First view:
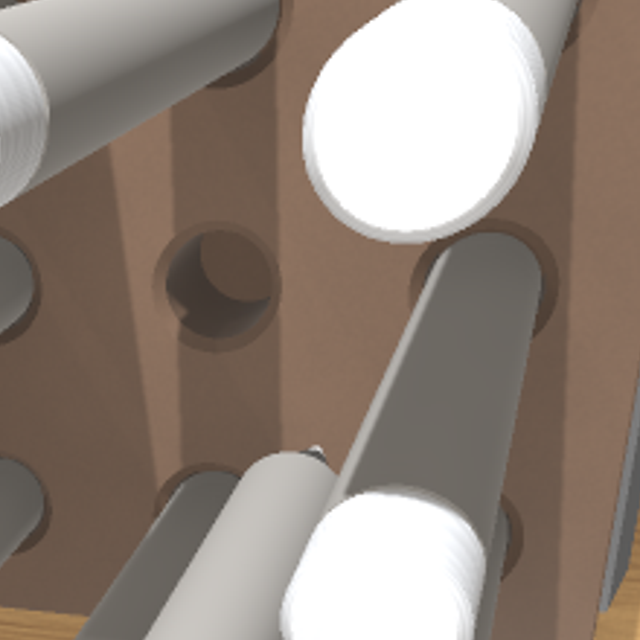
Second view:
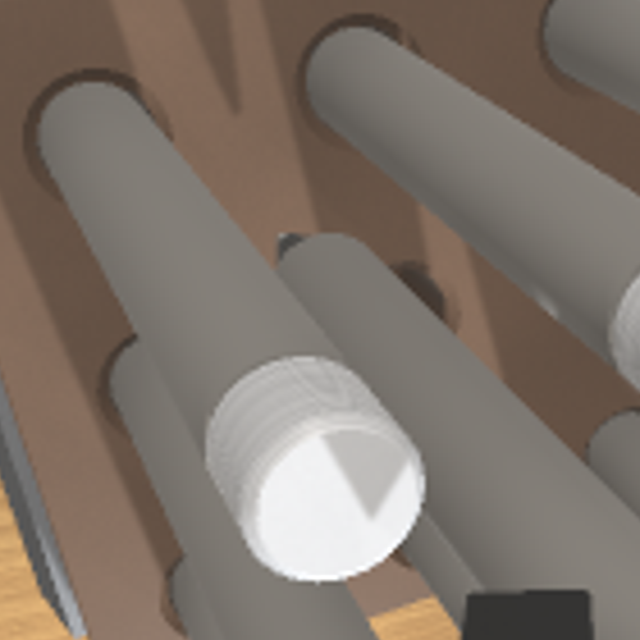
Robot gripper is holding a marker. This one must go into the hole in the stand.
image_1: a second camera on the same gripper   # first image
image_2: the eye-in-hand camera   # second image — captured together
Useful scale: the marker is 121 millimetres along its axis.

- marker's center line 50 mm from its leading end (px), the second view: [413, 388]
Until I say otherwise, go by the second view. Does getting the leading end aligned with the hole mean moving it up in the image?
no
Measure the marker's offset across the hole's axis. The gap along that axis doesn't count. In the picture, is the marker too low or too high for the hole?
It's too high in the picture.
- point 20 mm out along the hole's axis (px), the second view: [451, 374]
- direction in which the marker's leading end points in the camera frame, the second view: [-0.43, -0.45, 0.78]
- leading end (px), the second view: [282, 237]
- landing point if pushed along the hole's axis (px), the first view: [326, 431]
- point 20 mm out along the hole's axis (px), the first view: [179, 327]
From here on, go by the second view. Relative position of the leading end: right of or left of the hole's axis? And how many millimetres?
left, 18.2 mm
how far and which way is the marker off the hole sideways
18.2 mm left
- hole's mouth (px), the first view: [215, 288]
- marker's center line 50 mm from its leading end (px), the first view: [237, 607]
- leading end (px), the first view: [317, 450]
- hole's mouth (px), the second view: [402, 321]
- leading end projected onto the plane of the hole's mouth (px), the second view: [266, 218]
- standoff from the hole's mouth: 7.9 mm
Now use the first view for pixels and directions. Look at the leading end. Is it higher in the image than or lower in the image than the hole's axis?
lower
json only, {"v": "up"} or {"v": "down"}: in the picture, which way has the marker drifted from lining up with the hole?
{"v": "down"}
